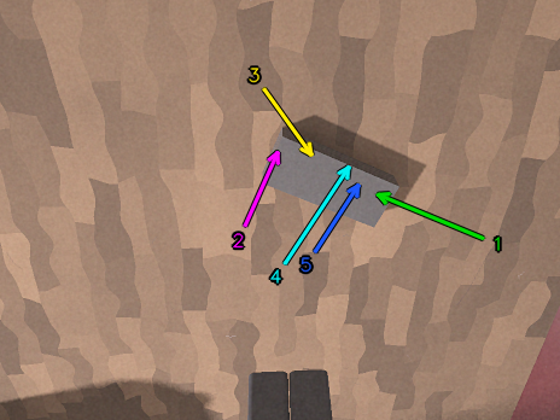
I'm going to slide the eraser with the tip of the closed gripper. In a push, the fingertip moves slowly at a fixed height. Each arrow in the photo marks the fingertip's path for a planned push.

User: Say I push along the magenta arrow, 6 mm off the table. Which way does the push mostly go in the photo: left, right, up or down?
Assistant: up

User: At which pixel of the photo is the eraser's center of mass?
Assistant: (329, 179)

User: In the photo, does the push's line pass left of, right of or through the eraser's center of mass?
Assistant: Left of it

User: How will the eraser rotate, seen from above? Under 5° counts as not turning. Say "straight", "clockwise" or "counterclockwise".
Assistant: clockwise
